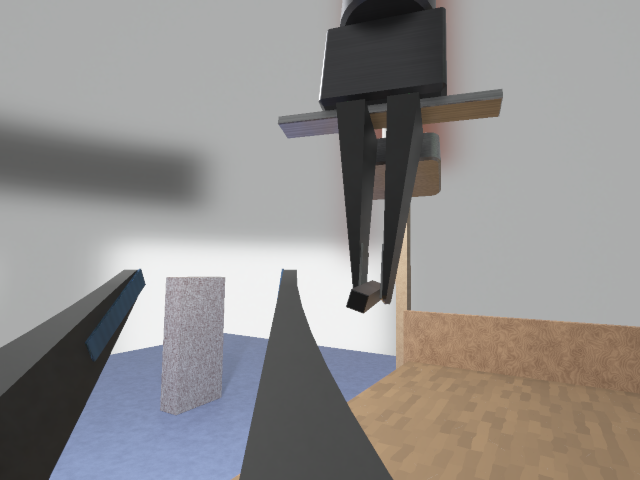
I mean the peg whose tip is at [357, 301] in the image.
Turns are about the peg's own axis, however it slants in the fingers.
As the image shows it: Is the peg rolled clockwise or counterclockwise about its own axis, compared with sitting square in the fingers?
clockwise

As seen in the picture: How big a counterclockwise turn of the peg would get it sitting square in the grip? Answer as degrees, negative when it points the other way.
18
